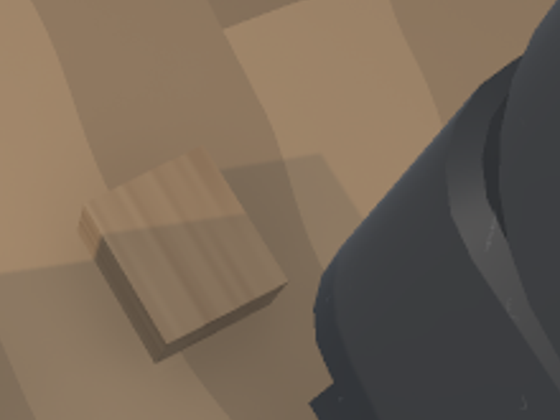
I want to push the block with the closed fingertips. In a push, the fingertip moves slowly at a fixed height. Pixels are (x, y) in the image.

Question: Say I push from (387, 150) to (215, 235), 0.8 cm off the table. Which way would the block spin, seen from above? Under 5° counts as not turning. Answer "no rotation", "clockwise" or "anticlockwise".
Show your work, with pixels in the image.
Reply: In the image, it goes mostly left.
The center of mass is at (178, 255).
The push's line passes through the center of mass.
Pushing left, through the center of mass, slides it with almost no turn.
Answer: no rotation
